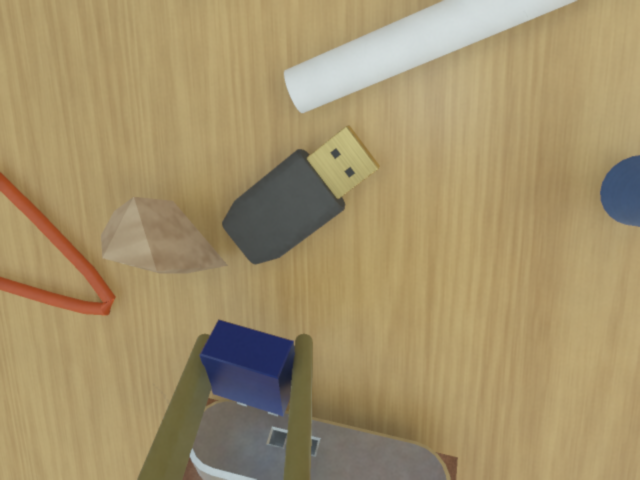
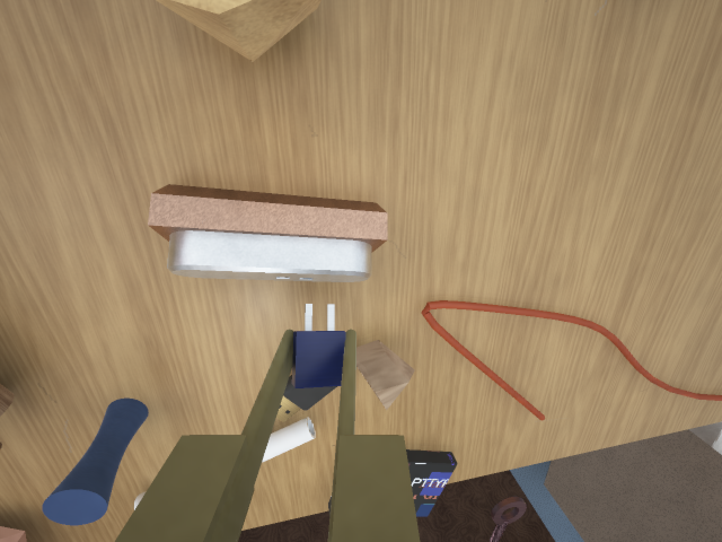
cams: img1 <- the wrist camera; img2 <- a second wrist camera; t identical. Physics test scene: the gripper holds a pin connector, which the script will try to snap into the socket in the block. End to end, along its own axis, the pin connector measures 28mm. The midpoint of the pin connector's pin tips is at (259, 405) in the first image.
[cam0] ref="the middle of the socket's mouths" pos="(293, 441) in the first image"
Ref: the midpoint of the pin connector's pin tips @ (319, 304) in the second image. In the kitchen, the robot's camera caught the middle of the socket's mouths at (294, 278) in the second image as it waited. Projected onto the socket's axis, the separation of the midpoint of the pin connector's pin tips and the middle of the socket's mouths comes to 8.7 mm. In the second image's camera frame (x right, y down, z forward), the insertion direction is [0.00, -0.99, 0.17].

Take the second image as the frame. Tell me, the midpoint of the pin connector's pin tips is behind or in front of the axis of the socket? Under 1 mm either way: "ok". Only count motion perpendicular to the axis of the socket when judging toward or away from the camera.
Behind
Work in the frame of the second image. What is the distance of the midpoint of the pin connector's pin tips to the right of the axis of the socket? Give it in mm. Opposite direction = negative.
9
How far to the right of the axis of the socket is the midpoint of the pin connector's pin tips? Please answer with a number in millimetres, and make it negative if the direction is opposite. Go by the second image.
9
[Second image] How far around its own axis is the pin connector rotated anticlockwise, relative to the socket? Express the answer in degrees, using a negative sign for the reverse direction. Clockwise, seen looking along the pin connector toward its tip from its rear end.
-4
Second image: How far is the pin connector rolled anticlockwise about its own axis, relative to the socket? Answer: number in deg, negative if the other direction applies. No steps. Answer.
-4
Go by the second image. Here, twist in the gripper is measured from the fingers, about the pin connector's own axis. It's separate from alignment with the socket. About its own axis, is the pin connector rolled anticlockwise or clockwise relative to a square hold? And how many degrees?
Clockwise, 18°
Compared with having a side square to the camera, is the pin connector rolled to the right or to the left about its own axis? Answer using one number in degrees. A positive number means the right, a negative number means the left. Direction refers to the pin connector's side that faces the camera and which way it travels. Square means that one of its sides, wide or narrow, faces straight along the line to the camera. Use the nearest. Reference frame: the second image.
11
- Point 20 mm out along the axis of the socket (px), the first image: (289, 407)
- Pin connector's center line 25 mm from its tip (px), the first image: (248, 354)
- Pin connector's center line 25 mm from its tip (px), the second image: (318, 376)
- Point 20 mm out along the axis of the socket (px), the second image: (292, 337)
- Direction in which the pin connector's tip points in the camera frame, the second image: [0.00, -0.99, 0.17]
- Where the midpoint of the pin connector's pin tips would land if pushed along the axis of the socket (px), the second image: (320, 280)
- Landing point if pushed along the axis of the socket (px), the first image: (262, 419)
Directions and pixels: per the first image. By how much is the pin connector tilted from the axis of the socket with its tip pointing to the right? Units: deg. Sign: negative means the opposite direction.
0
